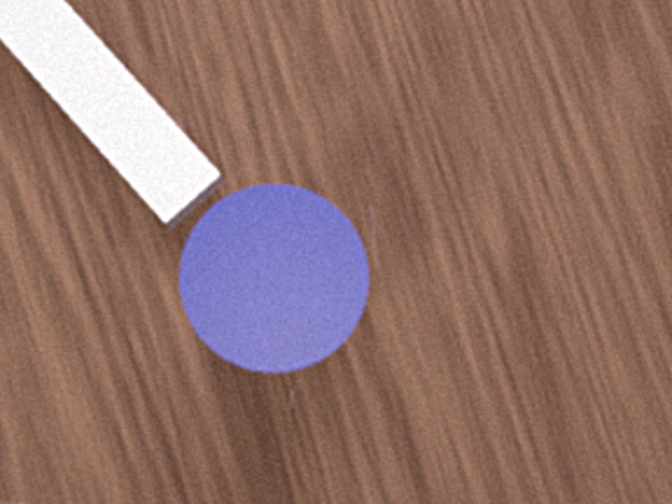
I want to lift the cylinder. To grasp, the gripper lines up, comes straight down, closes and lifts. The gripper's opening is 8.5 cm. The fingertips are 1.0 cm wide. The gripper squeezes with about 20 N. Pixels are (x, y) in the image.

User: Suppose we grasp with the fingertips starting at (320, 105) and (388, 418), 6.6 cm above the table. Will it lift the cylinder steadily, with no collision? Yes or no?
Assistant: No
